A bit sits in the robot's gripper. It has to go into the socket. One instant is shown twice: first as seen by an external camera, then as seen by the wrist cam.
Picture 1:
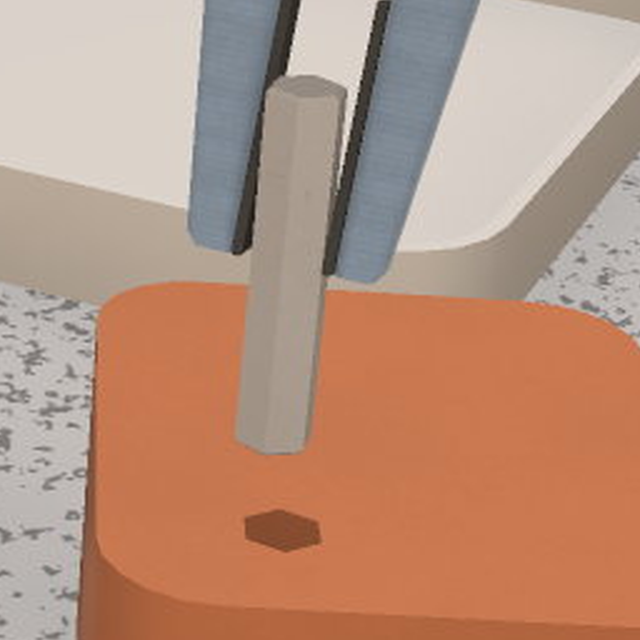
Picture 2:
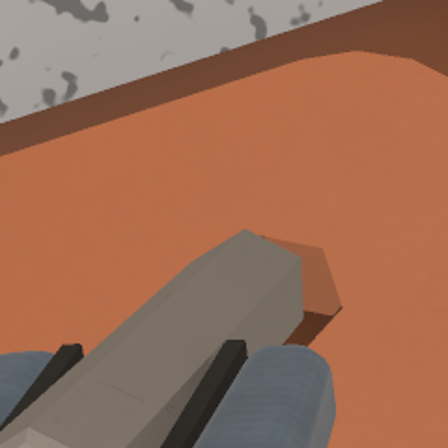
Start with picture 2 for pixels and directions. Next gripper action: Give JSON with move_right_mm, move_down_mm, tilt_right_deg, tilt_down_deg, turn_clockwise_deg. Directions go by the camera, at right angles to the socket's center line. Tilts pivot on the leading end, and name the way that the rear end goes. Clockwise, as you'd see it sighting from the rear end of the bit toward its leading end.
{"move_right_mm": -1.1, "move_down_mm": 3.3, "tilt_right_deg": 0, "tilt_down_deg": -1, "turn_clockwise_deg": -16}
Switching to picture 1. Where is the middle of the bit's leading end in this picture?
[272, 441]
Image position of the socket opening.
[282, 530]
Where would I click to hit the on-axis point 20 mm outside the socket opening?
[304, 330]
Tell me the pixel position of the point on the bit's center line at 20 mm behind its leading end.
[293, 229]
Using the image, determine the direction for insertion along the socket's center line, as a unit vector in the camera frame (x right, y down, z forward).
[-0.07, 0.89, 0.44]
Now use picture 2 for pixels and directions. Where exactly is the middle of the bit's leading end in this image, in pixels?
[249, 288]
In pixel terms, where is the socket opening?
[279, 295]
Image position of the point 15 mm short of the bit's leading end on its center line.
[166, 374]
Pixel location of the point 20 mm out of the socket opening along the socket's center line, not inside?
[178, 401]
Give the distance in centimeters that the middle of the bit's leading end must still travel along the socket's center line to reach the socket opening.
1.1 cm
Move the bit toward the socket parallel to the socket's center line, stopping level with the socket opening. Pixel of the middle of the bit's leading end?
[297, 242]
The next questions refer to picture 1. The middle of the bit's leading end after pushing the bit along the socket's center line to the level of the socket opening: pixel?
[261, 544]
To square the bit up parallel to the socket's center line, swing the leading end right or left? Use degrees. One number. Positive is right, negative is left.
0
